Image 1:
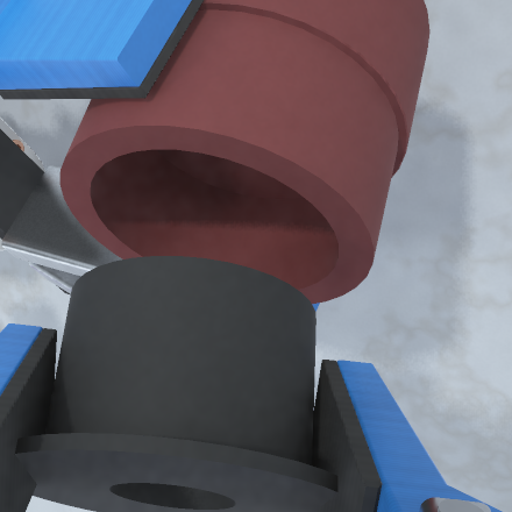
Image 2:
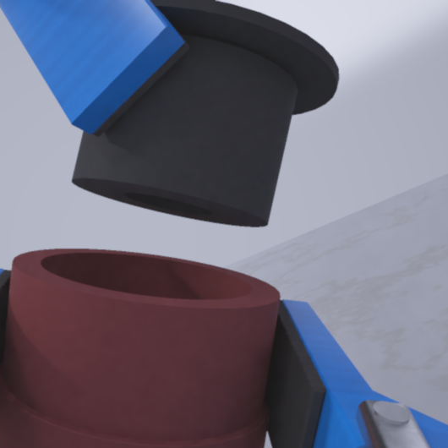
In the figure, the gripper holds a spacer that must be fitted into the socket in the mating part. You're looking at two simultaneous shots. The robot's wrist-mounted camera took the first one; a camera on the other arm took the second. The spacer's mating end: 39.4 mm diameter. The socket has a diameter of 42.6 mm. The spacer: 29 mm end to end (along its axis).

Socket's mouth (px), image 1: [210, 229]
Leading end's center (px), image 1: [192, 312]
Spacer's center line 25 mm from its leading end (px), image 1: [175, 469]
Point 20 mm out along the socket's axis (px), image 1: [175, 337]
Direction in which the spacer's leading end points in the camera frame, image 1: [0.11, -0.89, 0.44]
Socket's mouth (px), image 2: [145, 272]
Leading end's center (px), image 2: [168, 204]
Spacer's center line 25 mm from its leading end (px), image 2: [195, 82]
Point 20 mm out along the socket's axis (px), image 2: [158, 173]
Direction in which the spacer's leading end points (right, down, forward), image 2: [-0.22, 0.97, -0.03]
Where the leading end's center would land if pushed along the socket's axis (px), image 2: [159, 274]
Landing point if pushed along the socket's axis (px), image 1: [216, 238]
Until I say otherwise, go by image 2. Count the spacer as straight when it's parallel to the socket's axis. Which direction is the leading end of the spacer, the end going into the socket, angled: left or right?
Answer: left
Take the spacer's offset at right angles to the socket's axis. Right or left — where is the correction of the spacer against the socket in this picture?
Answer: Left
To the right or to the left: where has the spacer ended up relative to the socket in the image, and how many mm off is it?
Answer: To the right, 2.7 mm
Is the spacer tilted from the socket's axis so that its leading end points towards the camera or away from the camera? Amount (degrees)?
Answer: Towards, 9.4 deg
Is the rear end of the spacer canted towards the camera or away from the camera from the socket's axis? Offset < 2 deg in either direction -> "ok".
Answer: Away
